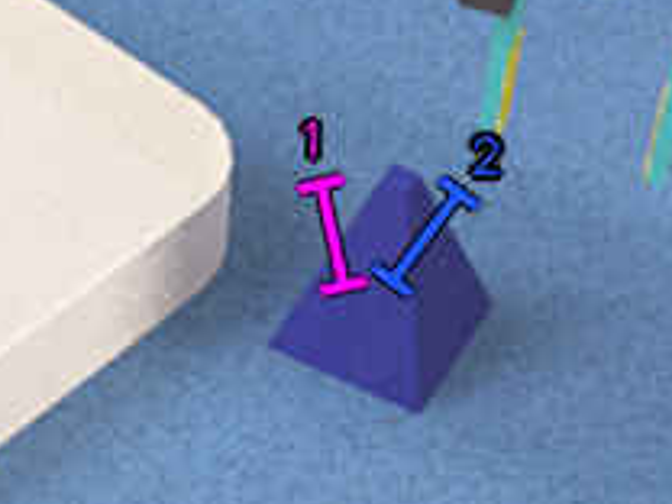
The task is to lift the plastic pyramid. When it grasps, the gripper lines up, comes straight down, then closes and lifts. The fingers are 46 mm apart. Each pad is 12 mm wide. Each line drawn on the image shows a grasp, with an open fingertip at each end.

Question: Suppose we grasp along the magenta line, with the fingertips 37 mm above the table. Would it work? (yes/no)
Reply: no
